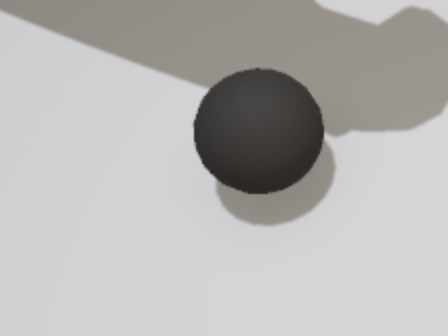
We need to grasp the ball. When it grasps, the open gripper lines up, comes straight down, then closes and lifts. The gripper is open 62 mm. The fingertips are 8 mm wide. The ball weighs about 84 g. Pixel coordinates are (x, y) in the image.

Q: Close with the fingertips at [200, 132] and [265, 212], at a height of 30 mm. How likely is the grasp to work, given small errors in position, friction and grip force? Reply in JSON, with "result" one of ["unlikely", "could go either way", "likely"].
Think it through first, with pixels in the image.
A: Way in: a finger hits the ball at [198, 111].
Answer: {"result": "unlikely"}
